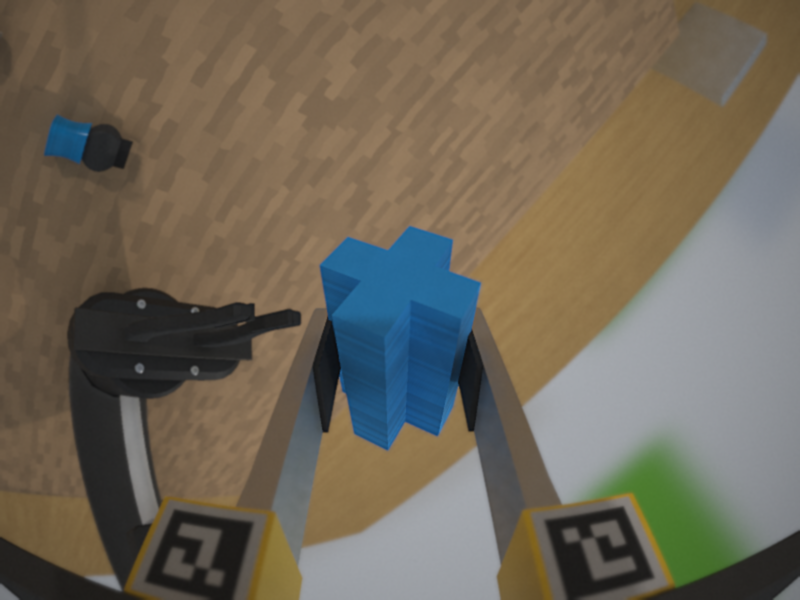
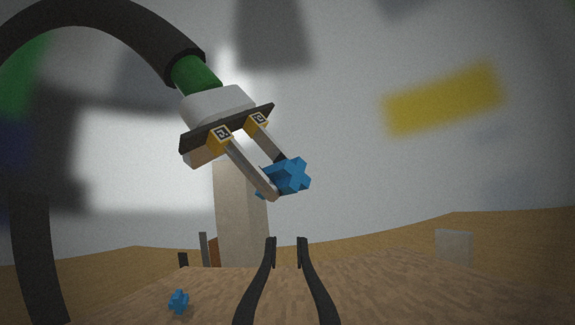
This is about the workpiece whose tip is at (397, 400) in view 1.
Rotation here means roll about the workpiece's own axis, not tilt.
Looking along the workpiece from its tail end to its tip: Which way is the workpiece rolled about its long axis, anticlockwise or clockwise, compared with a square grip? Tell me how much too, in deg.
28° clockwise
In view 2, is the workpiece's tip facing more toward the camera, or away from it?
Toward
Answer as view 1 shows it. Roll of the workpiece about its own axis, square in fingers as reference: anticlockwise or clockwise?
Clockwise
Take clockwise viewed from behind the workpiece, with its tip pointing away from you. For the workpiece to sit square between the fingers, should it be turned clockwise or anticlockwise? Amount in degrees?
28° anticlockwise
